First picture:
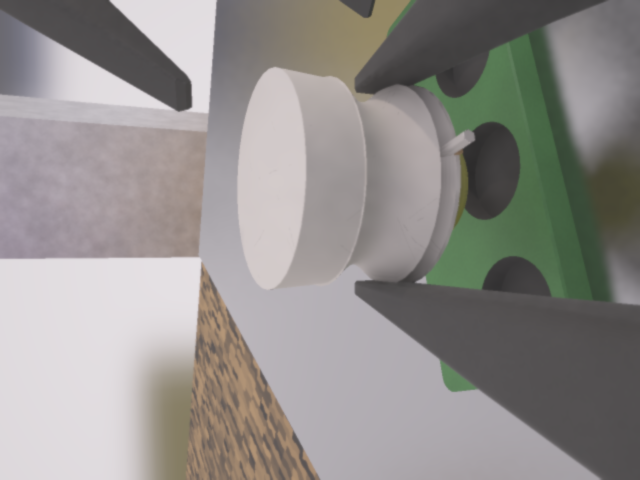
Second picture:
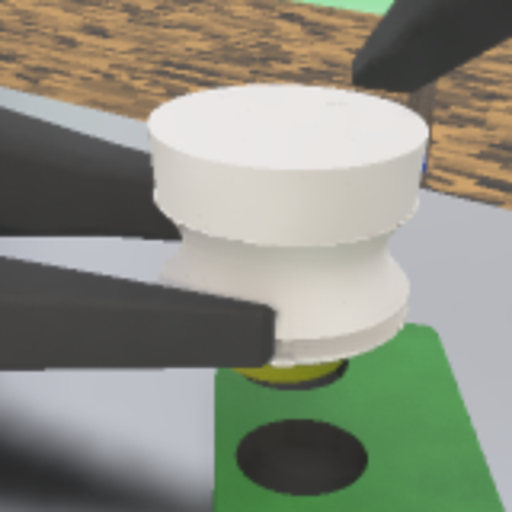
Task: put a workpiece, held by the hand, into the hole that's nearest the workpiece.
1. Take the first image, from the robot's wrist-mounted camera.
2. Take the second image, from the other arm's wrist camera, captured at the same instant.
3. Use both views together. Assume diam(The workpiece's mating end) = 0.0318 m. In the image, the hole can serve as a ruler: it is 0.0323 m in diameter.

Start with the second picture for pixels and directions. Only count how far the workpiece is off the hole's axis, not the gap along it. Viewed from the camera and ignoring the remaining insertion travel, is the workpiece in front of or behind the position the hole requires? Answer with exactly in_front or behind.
behind

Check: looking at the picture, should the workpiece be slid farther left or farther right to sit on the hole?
Farther right
